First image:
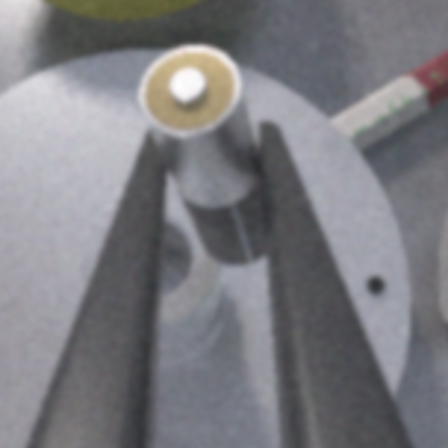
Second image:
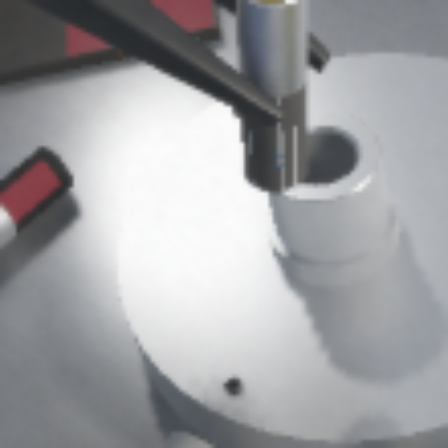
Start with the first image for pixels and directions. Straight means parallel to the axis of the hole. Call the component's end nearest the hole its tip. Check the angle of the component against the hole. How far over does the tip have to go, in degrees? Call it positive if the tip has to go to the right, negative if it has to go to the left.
-8°

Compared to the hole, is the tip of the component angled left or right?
Right.

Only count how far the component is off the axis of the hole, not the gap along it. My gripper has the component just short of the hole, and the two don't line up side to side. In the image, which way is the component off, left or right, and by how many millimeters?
Right, 17.2 mm

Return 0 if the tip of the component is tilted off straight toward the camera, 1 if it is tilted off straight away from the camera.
0

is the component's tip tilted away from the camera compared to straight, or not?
no

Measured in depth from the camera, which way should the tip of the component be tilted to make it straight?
Away from the camera
